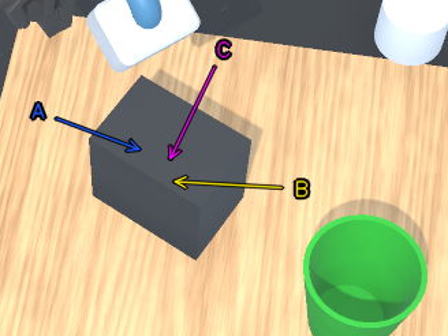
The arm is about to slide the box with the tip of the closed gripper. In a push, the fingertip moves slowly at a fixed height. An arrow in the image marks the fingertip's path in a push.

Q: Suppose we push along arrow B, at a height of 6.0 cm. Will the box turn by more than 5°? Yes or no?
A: Yes

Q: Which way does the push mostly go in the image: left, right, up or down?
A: left
